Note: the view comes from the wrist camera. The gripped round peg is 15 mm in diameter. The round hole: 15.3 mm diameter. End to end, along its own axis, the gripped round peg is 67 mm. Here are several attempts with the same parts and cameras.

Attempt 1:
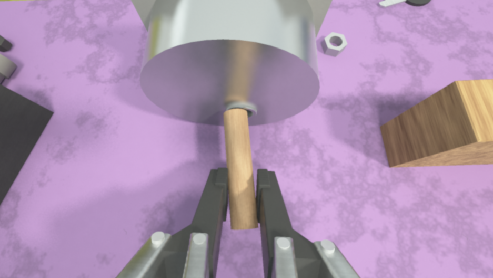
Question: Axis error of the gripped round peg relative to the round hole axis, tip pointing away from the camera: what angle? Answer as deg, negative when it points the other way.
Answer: 0
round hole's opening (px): [241, 113]
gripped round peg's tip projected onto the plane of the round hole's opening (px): [235, 112]

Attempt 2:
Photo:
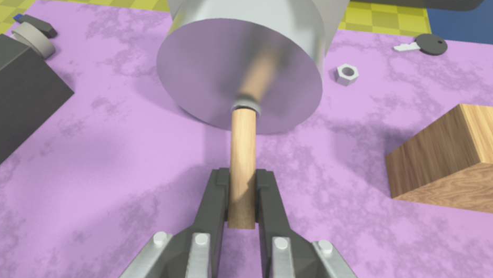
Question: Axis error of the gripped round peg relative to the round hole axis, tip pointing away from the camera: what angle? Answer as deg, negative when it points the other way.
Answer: -9
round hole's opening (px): [245, 114]
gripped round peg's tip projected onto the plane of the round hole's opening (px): [244, 109]

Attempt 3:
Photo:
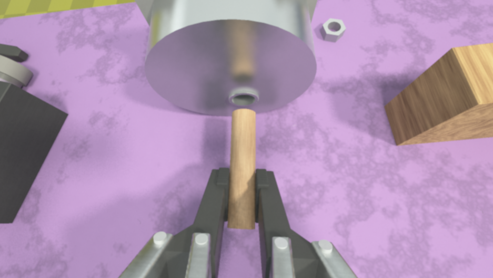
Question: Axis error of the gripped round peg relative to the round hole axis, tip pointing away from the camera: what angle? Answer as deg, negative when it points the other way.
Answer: 0
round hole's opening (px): [243, 100]
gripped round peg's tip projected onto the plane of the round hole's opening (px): [243, 98]

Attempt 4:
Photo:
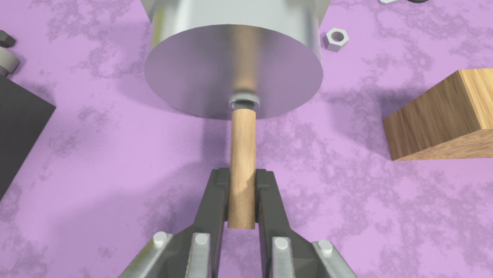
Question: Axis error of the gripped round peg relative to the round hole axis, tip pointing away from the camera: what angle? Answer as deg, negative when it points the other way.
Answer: 0
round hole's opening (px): [244, 106]
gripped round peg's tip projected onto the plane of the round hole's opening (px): [244, 106]

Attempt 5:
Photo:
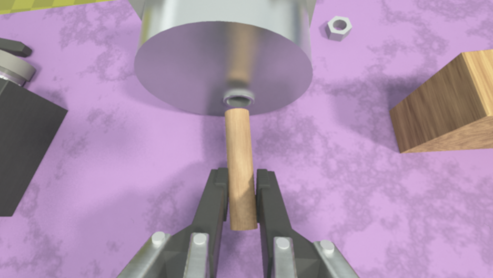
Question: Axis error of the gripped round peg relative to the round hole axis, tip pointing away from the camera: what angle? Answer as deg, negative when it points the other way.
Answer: -2
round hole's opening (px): [238, 102]
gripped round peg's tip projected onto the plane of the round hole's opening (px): [237, 100]

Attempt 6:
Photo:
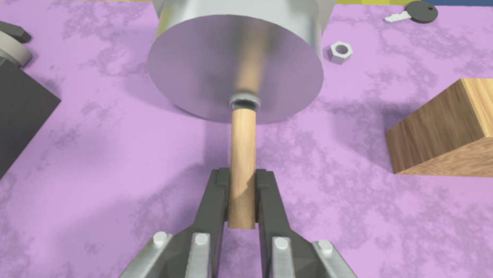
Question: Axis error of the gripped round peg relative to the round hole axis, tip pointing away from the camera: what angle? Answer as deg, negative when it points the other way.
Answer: -5
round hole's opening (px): [244, 107]
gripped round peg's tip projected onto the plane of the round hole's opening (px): [244, 107]

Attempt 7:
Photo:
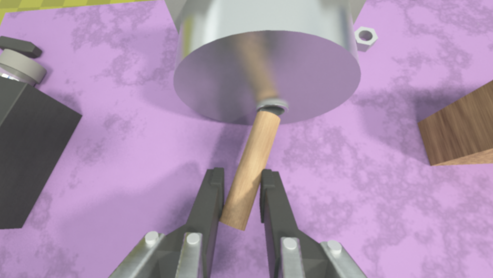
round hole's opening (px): [272, 111]
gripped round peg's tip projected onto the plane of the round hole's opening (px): [268, 112]

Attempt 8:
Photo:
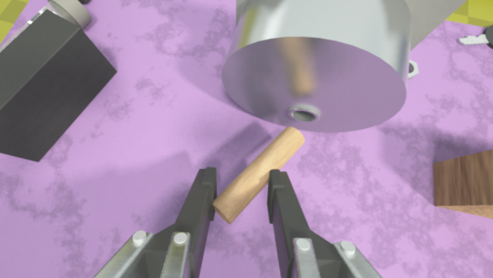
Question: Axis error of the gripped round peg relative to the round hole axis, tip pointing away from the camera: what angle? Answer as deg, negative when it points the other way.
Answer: 16
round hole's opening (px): [303, 116]
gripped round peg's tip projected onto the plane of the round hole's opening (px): [298, 117]
